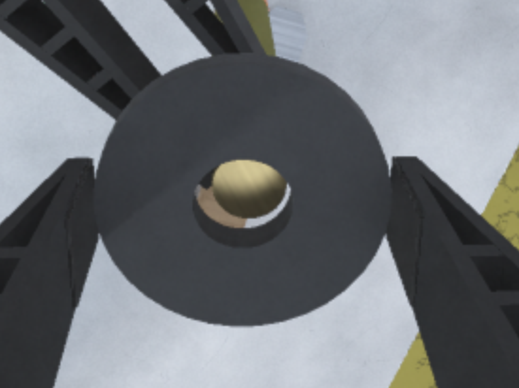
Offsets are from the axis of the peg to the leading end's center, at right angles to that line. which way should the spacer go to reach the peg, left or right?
right
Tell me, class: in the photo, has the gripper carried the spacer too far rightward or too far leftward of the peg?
It has carried it too far leftward.
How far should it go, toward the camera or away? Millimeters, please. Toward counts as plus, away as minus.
-2 mm
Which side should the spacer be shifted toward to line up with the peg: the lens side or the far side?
the far side
